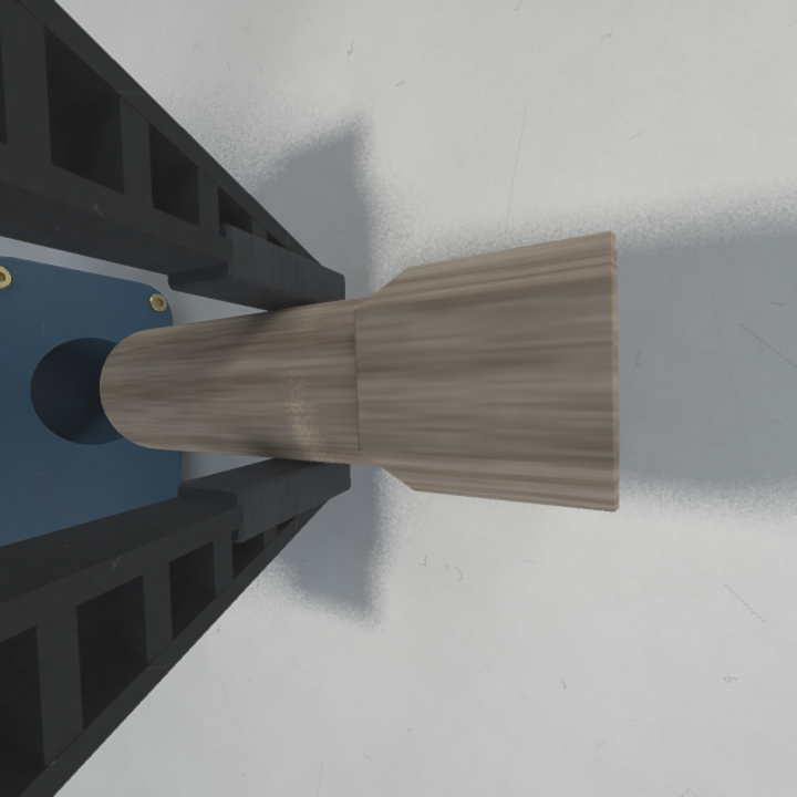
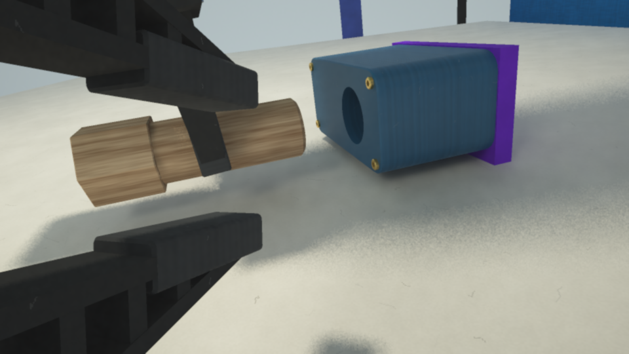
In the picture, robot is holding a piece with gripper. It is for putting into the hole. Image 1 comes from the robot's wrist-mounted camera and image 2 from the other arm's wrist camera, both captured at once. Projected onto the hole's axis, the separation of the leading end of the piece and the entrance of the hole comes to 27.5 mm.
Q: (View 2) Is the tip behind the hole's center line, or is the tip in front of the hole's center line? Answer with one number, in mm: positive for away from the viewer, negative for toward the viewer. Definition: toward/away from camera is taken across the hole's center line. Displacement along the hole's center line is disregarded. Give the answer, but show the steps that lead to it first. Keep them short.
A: View 2: tip at [298, 126], hole at [352, 115]
View 1: tip at [161, 389], hole at [97, 391]
Let g be the gap along the axis, d the offset away from view 2's camera, and s the offset downward in view 2
s ≈ 0.1 mm
In view 2 it looks 25.9 mm out along the axis: 0.94 g + 0.34 d = 25.9
In view 1 it looks 0.0 mm across the axis (down is positive): 0.97 d - 0.24 s = 0.0
Solving: g = 27.5 mm, d = 0.0 mm
So: 0.0
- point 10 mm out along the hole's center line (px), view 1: [118, 390]
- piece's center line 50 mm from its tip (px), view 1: [334, 383]
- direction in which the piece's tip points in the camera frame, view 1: [-0.88, 0.01, 0.47]
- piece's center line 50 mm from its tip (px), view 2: [192, 146]
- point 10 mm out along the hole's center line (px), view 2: [333, 119]
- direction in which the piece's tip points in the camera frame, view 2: [0.96, -0.21, 0.21]
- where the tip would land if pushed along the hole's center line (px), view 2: [352, 116]
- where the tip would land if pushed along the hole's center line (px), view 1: [98, 391]
